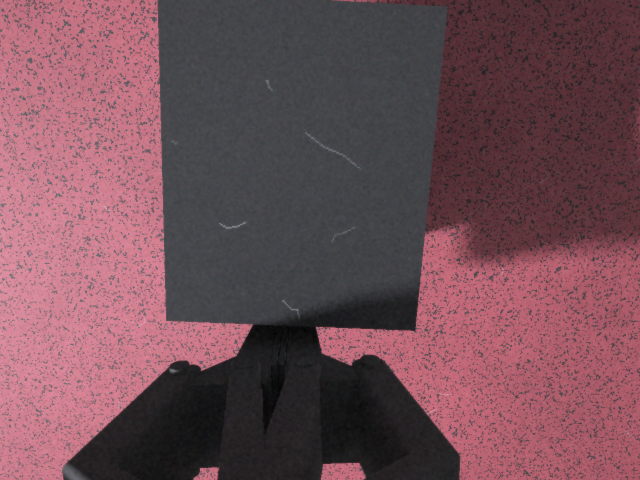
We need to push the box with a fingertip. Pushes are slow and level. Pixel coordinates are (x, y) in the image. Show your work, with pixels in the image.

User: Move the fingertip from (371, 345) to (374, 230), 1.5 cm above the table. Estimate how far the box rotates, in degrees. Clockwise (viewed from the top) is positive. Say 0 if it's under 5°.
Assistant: Center of mass: (301, 161)
Looking along the push, its line passes 2.8 cm right of the center of mass.
Pushing on the right turns it counterclockwise.
Answer: -8
